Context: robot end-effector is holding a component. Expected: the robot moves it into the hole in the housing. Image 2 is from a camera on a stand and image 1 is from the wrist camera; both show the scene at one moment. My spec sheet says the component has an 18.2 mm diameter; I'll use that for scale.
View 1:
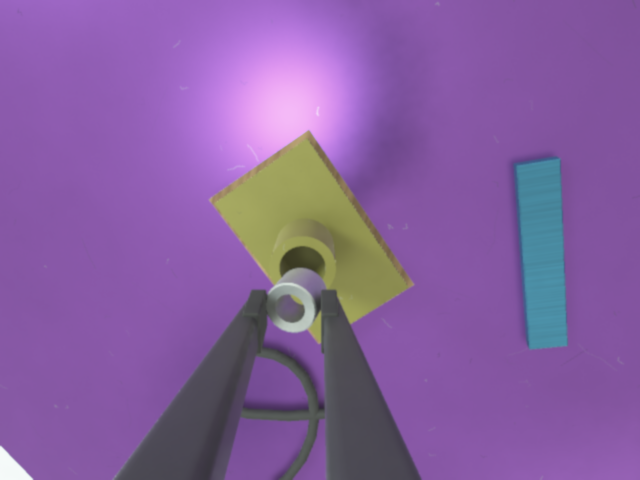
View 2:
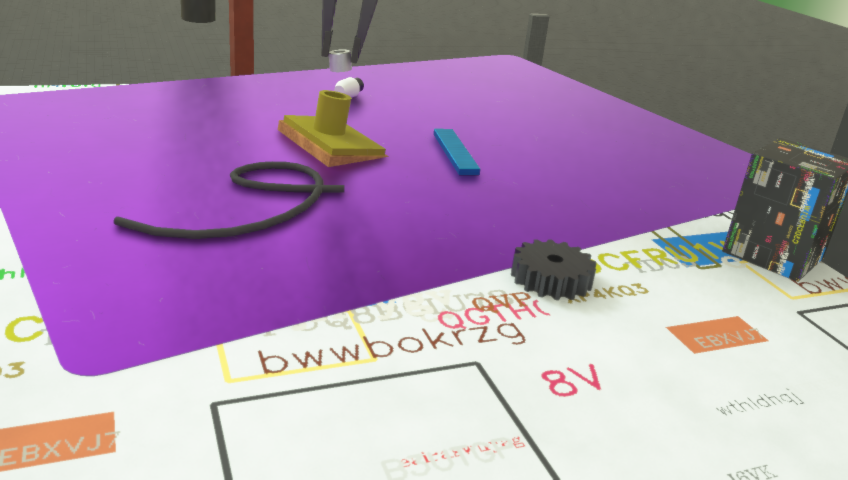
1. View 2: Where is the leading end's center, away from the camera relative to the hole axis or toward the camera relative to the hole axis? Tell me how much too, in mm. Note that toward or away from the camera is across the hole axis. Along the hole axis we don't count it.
toward, 1.4 mm
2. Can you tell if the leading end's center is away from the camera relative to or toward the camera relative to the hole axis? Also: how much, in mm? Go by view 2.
toward, 1.4 mm
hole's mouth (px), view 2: x=335, y=94
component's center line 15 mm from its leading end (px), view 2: x=339, y=51
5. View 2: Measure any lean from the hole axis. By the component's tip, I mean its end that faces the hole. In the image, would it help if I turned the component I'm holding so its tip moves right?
No
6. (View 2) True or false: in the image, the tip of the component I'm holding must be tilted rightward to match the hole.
False
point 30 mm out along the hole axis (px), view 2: x=341, y=59
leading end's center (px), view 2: x=341, y=69
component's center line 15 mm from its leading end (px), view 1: x=290, y=308
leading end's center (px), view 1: x=303, y=291
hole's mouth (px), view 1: x=302, y=268
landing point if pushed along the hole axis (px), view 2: x=336, y=95
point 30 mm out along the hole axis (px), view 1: x=299, y=296
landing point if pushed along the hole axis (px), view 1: x=304, y=271
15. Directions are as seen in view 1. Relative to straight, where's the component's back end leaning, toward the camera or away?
It's leaning away from the camera.
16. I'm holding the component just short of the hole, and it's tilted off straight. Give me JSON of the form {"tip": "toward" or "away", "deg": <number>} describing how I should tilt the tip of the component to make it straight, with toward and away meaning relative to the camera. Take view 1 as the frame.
{"tip": "away", "deg": 3}
